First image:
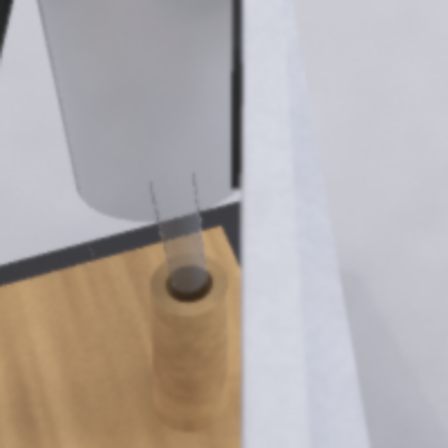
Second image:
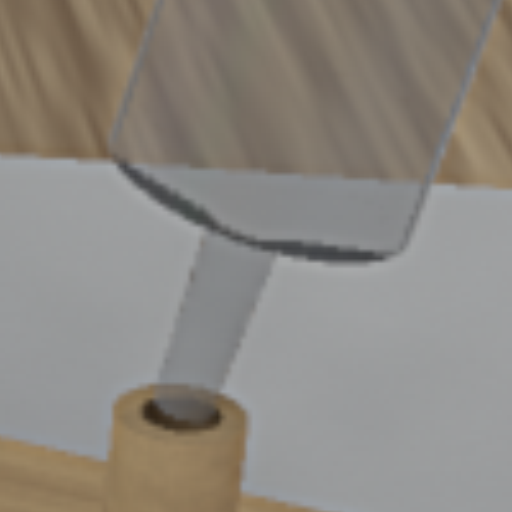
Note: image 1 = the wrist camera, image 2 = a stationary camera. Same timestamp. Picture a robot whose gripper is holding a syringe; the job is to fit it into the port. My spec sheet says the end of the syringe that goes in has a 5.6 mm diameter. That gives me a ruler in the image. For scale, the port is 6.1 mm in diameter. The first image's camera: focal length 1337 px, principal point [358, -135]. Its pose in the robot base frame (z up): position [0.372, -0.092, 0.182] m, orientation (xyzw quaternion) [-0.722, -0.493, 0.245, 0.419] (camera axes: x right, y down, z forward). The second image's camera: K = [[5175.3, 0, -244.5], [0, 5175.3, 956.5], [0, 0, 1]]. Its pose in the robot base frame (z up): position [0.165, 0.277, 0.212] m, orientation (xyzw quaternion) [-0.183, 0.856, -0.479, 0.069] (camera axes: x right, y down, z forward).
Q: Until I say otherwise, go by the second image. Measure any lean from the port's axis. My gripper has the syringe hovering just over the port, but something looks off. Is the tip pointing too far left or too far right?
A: Too far left.
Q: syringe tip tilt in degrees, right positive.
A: -12.3
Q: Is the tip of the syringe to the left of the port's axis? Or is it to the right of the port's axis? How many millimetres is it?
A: 0.0 mm
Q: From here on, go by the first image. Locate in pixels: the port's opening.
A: [189, 283]
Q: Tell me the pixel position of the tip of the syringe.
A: [189, 280]
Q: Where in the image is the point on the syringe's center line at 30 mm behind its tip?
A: [154, 81]
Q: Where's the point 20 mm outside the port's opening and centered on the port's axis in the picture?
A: [187, 171]
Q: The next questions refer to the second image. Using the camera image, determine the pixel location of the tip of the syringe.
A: [181, 406]
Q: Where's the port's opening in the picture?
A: [181, 413]
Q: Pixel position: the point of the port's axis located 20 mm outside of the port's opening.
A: [209, 163]
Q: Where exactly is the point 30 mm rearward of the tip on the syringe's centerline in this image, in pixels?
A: [312, 40]
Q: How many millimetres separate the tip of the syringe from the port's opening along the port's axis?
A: 0.6 mm
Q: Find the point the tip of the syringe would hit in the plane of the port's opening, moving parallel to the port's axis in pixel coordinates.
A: [180, 414]
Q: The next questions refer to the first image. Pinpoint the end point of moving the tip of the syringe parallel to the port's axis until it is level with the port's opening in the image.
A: [189, 283]
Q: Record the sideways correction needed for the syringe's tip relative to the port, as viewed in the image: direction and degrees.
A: Left, 7.4°
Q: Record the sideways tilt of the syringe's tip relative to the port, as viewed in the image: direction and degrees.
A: Right, 7.4°
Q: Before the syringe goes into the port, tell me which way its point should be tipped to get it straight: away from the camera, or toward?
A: Away
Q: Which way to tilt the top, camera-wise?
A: Toward the camera.
